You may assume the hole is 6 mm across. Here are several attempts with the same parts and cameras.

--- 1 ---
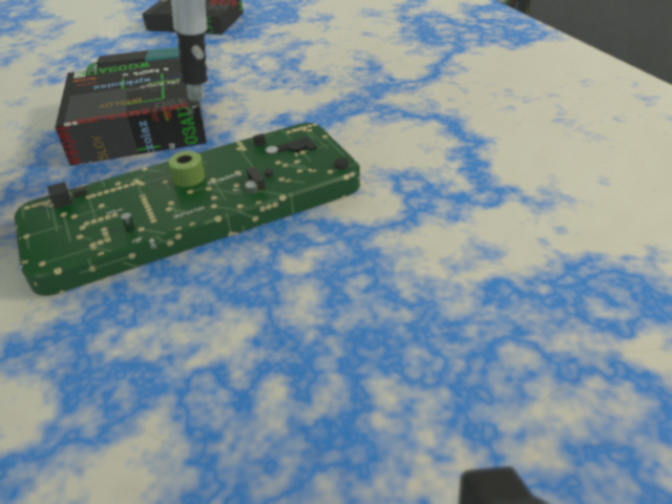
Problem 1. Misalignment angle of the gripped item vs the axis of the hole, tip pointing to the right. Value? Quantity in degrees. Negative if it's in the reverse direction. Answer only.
-7
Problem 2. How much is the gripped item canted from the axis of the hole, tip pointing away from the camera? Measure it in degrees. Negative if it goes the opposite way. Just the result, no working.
5
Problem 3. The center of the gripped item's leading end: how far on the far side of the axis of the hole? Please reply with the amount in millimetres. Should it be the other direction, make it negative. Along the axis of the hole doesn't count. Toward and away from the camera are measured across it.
4.8

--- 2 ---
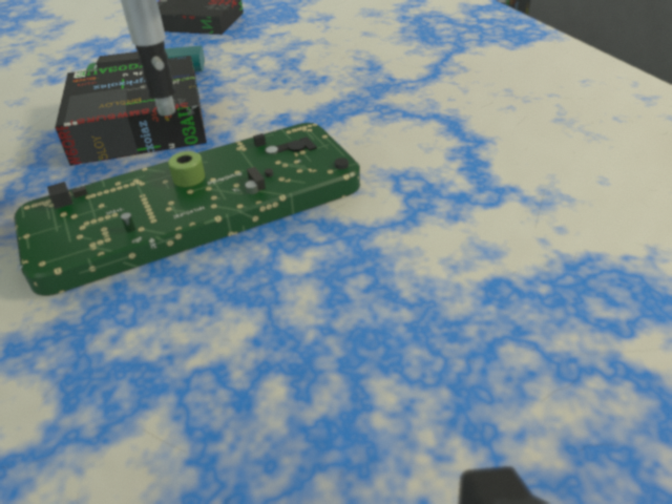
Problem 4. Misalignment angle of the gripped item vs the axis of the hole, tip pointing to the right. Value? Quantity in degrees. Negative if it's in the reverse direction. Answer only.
0
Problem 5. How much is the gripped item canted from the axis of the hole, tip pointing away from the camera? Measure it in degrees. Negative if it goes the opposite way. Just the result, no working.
0
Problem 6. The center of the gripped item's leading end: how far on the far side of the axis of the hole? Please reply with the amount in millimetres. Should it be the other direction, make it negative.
-2.4

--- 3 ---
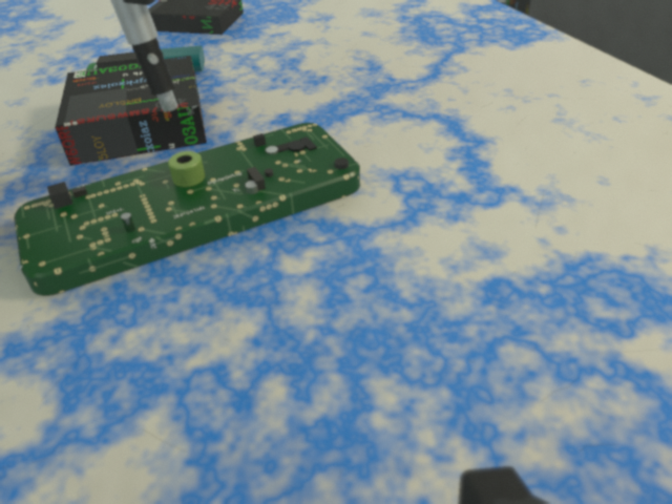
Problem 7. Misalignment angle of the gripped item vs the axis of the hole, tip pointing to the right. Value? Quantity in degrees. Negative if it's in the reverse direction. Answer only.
7
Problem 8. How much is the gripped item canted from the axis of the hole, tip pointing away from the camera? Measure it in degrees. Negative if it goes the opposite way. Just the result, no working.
-9
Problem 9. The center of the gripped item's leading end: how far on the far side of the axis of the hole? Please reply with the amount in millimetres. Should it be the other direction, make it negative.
9.5

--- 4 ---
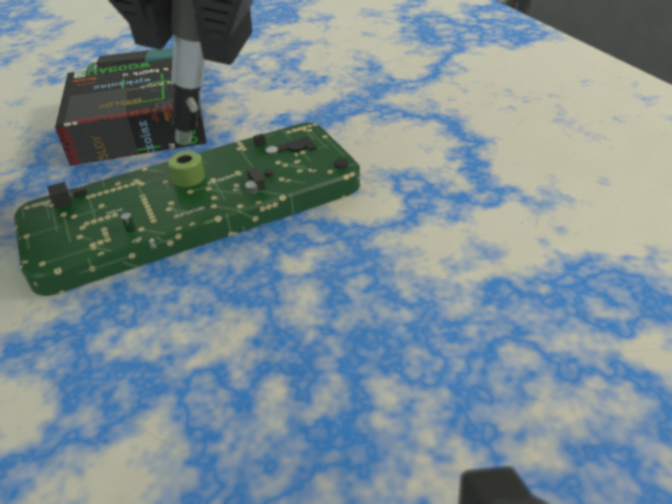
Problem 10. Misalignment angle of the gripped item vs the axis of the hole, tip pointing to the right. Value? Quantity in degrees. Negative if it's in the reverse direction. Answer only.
-14
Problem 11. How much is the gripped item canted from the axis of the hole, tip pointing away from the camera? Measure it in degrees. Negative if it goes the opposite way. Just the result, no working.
10
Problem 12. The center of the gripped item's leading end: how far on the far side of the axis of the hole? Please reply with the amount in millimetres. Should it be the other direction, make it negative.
1.7

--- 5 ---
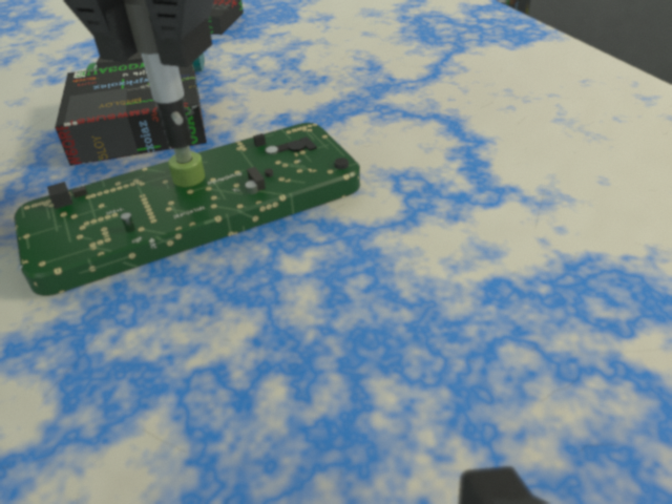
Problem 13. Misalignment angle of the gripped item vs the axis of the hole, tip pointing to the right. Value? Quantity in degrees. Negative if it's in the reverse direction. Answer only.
0
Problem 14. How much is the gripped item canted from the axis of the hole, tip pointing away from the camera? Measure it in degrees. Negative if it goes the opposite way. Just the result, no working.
0
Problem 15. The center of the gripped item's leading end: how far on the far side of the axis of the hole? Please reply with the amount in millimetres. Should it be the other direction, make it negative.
0.0

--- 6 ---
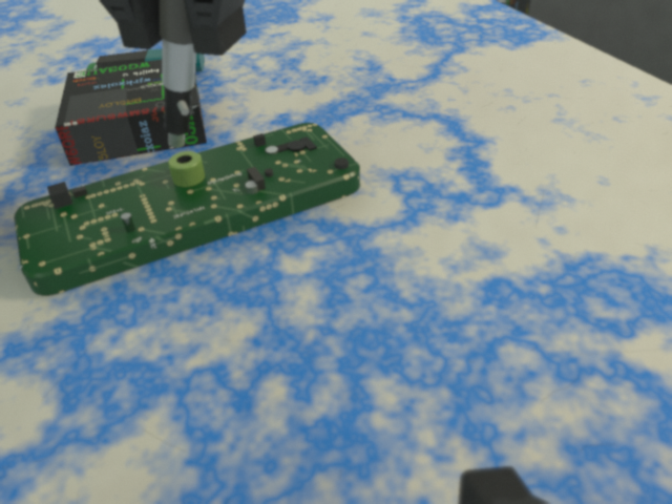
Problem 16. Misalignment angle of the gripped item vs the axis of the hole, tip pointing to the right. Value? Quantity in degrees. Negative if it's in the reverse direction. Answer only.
-12
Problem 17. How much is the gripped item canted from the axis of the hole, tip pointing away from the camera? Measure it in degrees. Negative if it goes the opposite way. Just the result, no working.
10

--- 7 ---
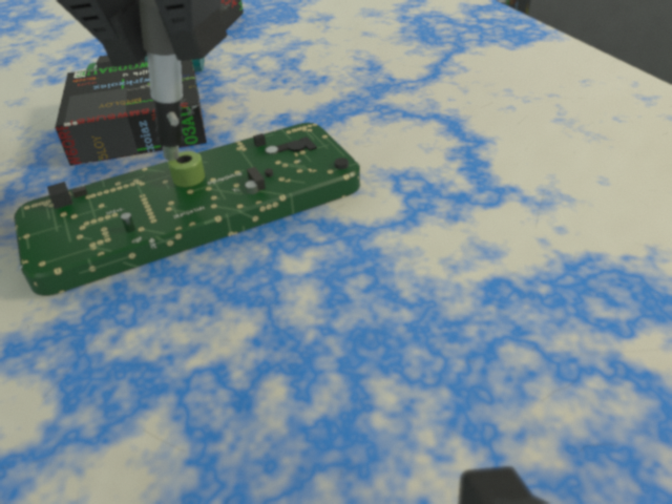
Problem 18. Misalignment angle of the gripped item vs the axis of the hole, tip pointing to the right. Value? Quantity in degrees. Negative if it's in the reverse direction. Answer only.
-9
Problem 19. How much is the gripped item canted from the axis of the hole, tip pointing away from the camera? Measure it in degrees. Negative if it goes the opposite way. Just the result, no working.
5
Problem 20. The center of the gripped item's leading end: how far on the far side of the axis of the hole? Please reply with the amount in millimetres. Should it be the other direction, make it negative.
2.3

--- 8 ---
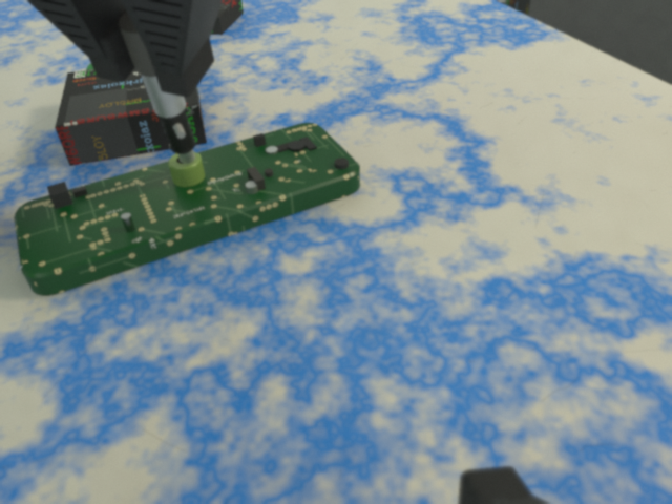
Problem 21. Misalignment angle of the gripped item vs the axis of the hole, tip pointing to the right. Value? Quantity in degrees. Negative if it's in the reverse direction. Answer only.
4
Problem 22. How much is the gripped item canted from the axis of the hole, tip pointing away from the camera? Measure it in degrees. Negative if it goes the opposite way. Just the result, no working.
15
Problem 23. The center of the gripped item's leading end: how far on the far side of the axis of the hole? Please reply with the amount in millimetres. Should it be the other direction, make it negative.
-2.9
